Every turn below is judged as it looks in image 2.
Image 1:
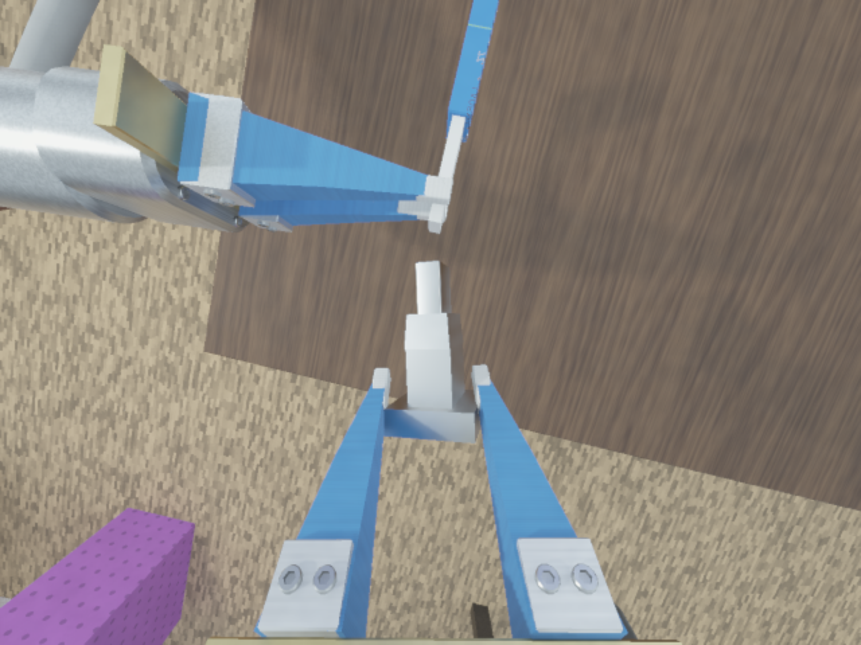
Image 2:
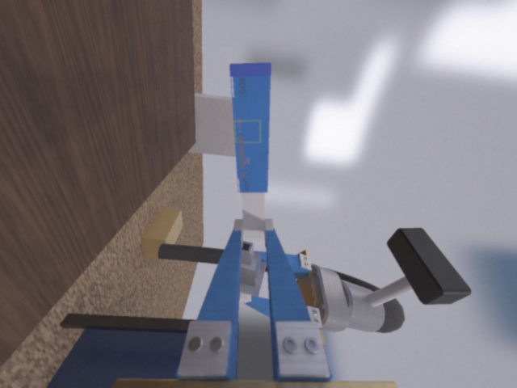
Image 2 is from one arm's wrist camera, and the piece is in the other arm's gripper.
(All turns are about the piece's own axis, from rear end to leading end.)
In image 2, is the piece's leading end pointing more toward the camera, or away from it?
toward

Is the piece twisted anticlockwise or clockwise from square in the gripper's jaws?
clockwise

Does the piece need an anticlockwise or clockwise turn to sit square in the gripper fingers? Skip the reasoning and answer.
anticlockwise
